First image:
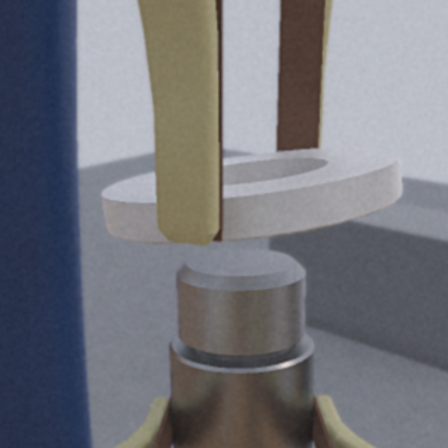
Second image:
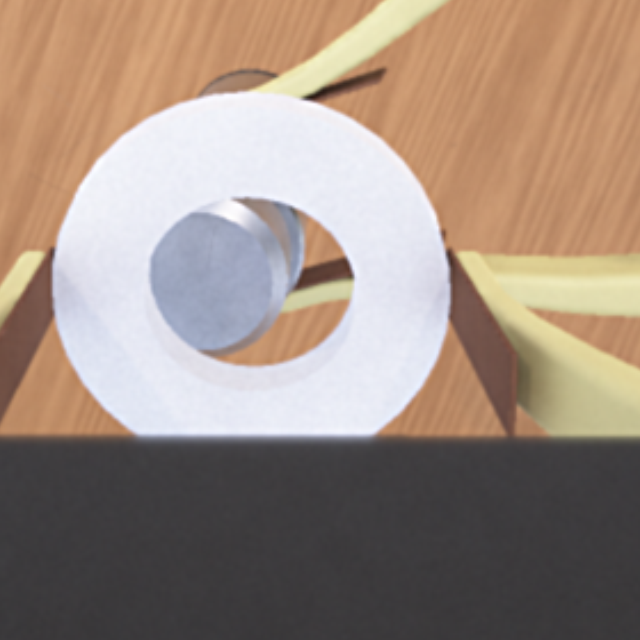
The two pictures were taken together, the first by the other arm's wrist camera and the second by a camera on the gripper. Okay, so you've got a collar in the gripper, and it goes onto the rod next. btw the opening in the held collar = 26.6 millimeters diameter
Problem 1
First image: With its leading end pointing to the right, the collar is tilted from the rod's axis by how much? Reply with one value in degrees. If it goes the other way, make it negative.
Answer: 6
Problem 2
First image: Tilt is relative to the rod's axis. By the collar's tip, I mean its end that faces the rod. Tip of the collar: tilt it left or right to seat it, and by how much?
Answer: Left by 6°
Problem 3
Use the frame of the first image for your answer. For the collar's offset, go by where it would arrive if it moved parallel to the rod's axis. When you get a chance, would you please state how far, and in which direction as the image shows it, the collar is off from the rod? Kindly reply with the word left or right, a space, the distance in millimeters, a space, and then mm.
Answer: right 2.3 mm
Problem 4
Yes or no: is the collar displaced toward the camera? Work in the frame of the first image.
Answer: Yes
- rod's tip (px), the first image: x=240, y=261
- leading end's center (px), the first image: x=253, y=207
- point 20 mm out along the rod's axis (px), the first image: x=239, y=153
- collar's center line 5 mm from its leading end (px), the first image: x=249, y=177
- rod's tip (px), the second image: x=200, y=281
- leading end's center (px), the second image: x=251, y=275
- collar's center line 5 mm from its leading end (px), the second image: x=249, y=292
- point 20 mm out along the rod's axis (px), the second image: x=181, y=337
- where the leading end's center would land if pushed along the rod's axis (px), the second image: x=258, y=245
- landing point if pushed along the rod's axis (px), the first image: x=253, y=275
